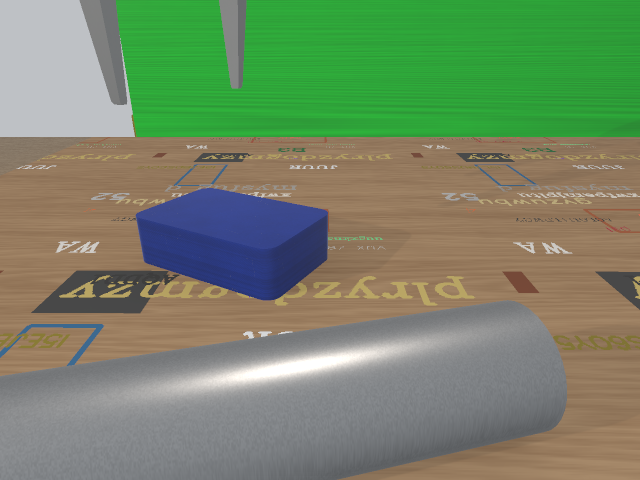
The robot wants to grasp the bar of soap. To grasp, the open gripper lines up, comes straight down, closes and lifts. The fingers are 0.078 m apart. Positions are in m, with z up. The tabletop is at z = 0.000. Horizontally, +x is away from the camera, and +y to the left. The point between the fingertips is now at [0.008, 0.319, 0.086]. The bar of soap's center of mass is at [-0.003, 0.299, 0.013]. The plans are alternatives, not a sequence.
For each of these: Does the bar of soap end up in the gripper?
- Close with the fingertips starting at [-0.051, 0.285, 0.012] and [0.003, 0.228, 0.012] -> No
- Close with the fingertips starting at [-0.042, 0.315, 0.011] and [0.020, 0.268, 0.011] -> Yes
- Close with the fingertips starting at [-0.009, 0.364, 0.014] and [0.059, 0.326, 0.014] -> No
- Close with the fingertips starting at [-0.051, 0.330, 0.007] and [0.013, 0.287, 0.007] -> No
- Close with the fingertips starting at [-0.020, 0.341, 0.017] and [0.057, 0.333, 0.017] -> No
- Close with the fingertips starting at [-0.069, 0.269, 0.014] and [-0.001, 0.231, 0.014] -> No
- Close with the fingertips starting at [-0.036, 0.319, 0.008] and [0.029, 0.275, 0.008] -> Yes
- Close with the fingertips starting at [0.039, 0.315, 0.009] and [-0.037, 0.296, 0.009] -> No
